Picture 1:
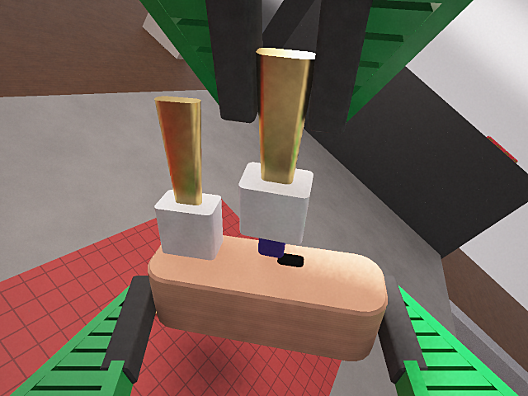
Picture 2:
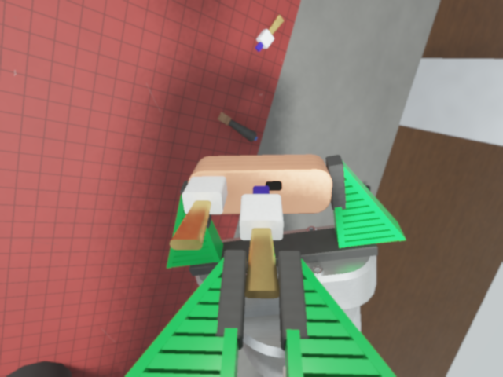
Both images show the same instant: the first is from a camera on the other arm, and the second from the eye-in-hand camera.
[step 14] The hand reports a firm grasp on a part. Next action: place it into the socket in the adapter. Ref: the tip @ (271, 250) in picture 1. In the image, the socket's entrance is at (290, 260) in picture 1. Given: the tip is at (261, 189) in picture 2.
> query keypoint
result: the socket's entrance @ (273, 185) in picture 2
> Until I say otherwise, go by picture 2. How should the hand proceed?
Tilt the part's rear end 2.2° to the left and 9.5° nearer to the camera, pivoting on its tip. Shift the part 4.7 mm to the right and 0.5 mm nearer to the camera. Then guide it straight in.
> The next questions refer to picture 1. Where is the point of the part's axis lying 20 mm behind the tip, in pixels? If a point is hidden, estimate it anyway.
(276, 183)
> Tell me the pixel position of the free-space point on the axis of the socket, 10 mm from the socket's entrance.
(294, 225)
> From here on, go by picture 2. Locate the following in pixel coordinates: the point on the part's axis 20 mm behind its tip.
(261, 227)
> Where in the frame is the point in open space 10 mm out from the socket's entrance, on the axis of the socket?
(274, 198)
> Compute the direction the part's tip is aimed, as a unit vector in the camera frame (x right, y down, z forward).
[0.02, -0.59, 0.81]
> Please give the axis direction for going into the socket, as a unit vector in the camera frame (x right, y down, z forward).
[0.06, -0.45, 0.89]
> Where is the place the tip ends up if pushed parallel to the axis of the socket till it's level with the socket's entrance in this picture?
(261, 186)
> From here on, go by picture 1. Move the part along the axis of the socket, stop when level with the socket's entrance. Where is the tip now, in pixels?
(271, 258)
